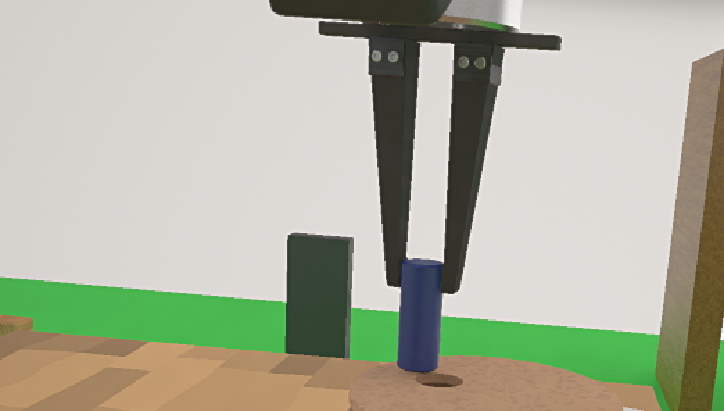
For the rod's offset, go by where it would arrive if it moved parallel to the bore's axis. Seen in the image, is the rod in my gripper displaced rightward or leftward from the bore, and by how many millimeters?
Leftward, 11.1 mm

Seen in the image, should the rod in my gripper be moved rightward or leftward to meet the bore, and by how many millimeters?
Rightward, 11.1 mm

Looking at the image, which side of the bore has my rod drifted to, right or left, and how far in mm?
Left, 11.1 mm

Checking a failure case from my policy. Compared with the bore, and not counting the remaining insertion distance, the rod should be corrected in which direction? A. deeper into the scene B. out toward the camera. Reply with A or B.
B
